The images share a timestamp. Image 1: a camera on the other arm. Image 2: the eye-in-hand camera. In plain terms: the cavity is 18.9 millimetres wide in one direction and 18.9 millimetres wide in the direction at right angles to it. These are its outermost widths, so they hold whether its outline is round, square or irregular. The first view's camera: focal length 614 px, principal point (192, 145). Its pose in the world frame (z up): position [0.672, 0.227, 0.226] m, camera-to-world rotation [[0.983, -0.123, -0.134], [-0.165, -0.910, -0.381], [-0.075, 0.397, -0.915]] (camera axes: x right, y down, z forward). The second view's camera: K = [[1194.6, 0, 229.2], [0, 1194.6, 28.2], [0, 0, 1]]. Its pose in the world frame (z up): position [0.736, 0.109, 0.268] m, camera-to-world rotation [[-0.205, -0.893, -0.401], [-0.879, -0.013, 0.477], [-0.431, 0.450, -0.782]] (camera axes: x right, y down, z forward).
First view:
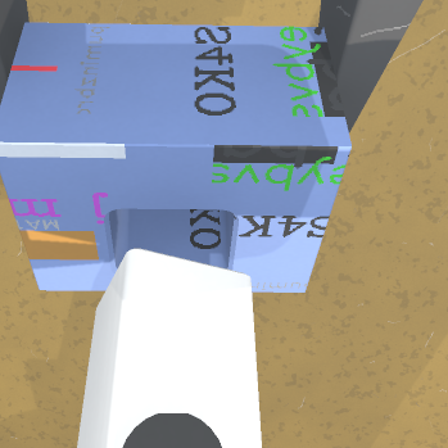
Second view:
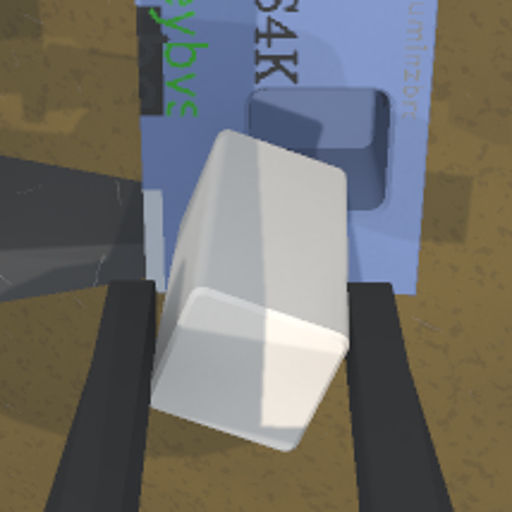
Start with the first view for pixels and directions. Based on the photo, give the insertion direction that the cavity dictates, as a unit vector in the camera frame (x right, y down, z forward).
[0.00, -0.74, 0.67]
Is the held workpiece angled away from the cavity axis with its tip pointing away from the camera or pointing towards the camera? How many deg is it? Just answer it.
Away, 3.3 deg
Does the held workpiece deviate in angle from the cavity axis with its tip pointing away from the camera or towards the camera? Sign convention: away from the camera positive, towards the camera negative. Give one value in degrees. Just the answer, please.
3.3
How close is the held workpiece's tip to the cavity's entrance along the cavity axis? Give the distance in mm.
12.1 mm
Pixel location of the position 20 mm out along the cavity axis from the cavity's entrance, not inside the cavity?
(168, 372)
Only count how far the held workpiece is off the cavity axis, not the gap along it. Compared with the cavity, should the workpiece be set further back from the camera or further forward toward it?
Further back
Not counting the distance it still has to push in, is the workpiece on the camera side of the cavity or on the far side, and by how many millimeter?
On the camera side, 7.8 mm.
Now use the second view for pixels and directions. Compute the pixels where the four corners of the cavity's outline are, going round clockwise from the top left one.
(249, 91), (392, 92), (384, 213), (248, 212)
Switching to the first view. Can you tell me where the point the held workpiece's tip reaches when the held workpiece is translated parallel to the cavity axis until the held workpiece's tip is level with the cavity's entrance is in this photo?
(172, 218)
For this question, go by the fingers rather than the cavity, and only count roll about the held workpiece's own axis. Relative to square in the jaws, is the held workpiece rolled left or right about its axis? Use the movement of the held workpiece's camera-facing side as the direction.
Right
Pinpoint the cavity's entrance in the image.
(171, 246)
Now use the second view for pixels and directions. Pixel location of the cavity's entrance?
(318, 153)
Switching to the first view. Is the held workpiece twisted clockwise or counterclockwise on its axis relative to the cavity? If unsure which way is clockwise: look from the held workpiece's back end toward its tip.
Clockwise
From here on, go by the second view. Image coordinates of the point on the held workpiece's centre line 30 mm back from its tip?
(246, 361)
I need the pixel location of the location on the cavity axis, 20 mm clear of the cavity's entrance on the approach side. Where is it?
(326, 238)
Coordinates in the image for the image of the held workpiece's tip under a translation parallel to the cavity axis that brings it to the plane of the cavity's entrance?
(261, 152)
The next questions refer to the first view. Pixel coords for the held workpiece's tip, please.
(171, 291)
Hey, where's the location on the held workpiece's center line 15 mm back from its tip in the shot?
(166, 402)
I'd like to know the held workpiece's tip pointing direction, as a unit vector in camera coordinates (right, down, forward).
[0.01, -0.70, 0.71]
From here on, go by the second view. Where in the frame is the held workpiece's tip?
(261, 200)
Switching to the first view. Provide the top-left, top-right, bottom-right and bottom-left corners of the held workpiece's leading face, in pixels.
(132, 246), (248, 274), (203, 330), (99, 308)
